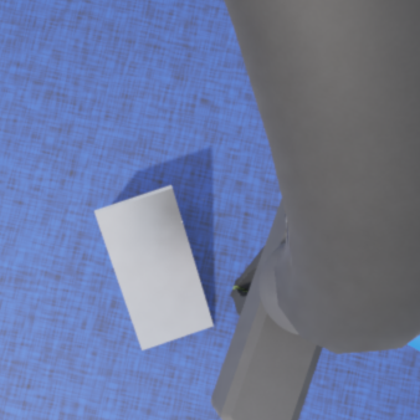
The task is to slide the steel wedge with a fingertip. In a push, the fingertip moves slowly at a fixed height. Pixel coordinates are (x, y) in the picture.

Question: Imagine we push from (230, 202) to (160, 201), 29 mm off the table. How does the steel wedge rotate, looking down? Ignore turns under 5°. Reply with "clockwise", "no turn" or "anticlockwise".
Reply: anticlockwise
